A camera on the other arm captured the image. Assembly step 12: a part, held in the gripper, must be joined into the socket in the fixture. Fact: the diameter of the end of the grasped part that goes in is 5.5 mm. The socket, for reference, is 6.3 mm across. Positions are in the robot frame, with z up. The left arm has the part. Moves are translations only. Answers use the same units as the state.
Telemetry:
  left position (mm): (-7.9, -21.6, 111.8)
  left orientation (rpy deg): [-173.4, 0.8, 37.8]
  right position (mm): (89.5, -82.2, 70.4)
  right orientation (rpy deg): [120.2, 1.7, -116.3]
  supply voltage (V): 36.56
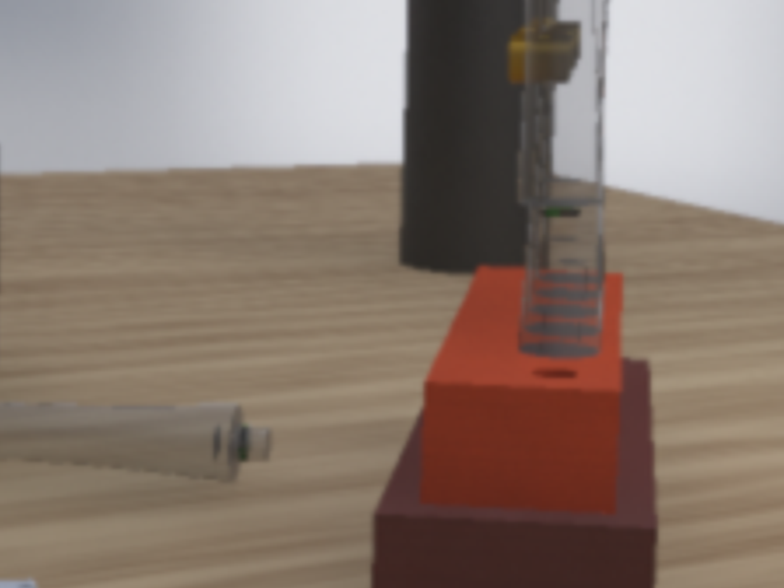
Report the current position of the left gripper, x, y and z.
(-7.9, -21.6, 111.8)
